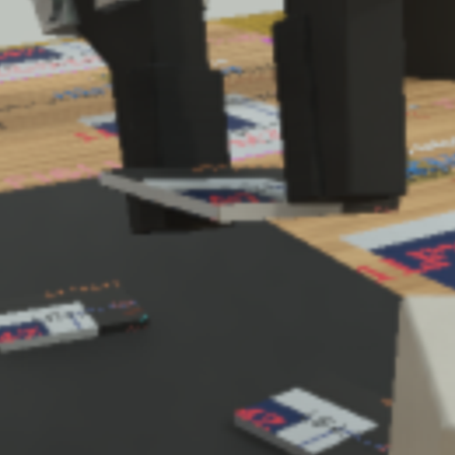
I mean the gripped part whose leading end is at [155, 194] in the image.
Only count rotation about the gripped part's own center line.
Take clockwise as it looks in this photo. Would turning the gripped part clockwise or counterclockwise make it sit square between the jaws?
counterclockwise
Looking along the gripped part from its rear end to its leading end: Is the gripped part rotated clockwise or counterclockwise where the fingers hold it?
counterclockwise
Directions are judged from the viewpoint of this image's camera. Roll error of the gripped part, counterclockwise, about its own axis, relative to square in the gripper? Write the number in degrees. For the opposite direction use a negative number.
-18
